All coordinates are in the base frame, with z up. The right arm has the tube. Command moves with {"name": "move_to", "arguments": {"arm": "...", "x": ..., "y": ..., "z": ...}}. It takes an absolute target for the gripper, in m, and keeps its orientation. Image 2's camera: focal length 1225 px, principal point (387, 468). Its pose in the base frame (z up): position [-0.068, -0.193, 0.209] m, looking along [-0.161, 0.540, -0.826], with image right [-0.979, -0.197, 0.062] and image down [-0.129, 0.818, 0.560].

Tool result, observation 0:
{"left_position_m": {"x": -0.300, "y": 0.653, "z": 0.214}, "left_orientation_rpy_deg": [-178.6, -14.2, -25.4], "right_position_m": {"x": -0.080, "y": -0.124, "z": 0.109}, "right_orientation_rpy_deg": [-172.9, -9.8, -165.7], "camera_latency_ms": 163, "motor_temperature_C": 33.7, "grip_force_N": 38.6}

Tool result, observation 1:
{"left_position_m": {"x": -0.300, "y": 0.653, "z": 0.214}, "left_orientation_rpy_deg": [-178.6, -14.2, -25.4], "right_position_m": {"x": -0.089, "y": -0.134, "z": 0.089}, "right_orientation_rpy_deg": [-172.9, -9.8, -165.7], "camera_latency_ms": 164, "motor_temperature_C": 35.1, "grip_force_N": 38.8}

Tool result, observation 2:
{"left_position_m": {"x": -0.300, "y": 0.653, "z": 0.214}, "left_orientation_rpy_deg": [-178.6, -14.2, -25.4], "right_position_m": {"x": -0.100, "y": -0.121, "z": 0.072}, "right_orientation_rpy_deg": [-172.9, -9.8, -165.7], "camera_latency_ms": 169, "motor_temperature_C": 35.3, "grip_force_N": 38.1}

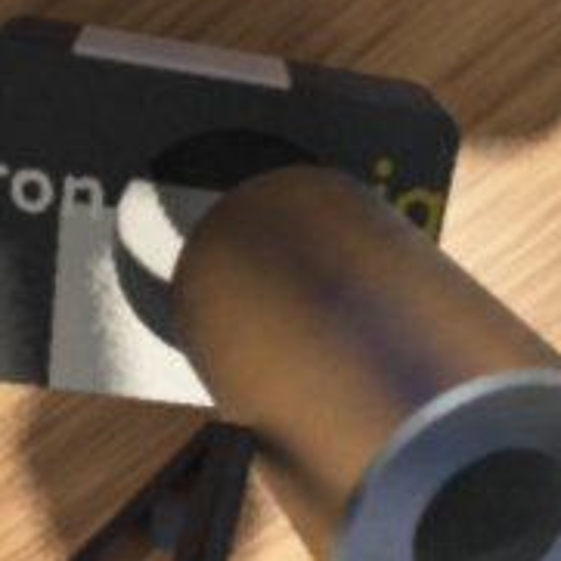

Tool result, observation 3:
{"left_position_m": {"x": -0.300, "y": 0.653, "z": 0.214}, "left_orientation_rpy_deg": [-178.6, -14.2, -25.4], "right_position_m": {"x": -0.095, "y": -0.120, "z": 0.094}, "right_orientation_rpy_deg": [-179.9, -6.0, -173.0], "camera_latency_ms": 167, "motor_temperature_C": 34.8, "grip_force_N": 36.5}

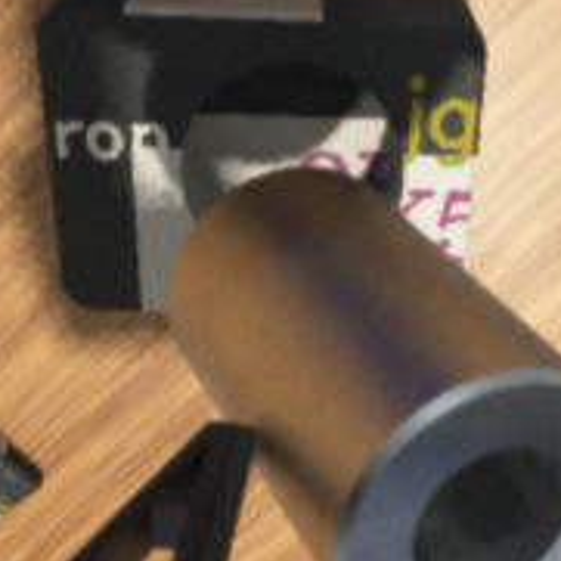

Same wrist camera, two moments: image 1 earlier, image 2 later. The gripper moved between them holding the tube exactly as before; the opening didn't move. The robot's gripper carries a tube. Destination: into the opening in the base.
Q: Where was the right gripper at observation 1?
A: {"x": -0.089, "y": -0.134, "z": 0.089}
